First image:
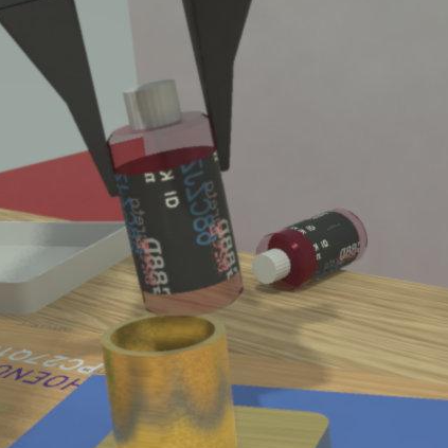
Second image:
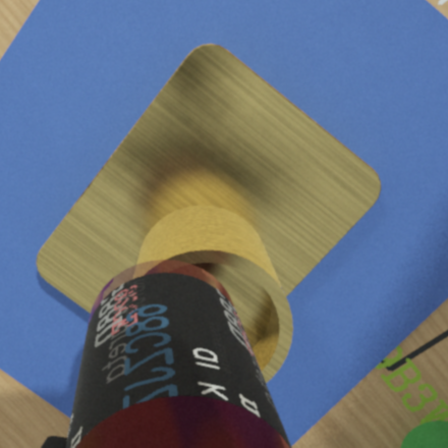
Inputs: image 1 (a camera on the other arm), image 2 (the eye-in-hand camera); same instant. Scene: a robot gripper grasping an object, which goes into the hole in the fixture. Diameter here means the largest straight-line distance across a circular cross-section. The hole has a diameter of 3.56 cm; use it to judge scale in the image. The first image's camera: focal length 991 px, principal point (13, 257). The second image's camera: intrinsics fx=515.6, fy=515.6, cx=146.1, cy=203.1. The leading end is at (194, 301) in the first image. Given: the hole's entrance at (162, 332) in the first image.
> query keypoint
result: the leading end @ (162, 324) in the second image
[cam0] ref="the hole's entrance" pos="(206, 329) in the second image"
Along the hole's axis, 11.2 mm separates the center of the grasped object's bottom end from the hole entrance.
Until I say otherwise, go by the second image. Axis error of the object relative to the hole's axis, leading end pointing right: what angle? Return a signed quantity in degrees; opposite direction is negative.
-6

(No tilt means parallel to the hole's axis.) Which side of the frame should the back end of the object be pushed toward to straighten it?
Left

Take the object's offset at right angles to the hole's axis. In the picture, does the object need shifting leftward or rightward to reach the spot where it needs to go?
It needs shifting rightward.

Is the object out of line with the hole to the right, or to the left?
left
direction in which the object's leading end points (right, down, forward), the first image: [0.24, 0.94, 0.24]
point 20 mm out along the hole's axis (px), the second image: (210, 375)
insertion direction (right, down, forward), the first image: [0.15, 0.96, 0.24]

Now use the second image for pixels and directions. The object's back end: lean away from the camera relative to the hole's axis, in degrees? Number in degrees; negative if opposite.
1
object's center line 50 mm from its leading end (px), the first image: (163, 156)
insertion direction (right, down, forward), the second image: [0.08, -0.25, 0.97]
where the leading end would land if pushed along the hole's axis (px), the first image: (198, 333)
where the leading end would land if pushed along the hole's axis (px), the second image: (164, 303)

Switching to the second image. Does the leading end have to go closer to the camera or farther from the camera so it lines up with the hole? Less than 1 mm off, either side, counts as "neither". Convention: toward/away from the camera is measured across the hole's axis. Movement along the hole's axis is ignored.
farther

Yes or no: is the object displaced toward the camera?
Yes
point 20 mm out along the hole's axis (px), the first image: (155, 276)

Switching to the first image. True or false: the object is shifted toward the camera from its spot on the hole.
True

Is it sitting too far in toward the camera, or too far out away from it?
Too far in toward the camera
